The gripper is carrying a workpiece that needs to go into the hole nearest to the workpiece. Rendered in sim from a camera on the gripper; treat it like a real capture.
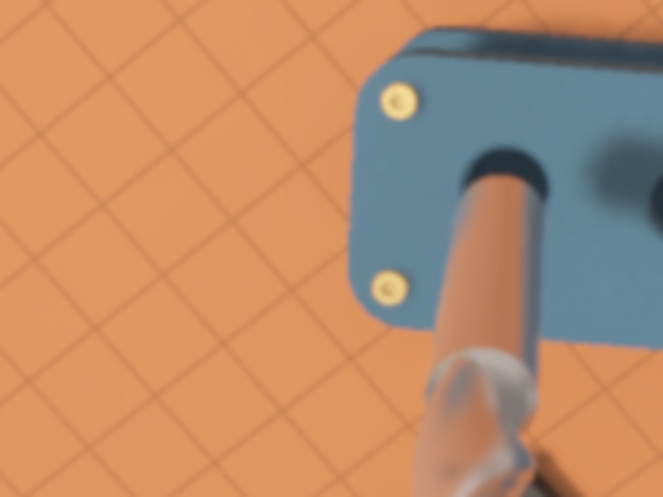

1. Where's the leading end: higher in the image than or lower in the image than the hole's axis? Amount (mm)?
2.7 mm higher
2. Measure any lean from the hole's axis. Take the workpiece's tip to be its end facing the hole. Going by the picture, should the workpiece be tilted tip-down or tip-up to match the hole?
tip-down
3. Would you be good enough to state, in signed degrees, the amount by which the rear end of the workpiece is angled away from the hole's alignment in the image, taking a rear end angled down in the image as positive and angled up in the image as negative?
+9°
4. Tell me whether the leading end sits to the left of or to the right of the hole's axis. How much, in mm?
1.4 mm right
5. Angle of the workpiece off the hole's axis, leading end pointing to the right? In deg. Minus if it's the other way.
-3
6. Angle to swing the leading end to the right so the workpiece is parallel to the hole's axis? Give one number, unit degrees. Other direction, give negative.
3
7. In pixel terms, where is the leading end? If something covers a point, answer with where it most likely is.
[500, 213]
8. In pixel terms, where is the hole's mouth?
[506, 190]
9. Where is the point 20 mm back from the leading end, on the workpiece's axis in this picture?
[491, 301]
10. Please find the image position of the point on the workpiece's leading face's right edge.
[536, 213]
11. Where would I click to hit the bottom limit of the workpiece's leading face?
[501, 245]
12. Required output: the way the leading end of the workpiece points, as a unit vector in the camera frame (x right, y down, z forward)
[-0.04, -0.33, 0.94]
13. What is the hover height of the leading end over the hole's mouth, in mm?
20.6
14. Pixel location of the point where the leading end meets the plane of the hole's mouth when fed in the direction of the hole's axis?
[517, 168]
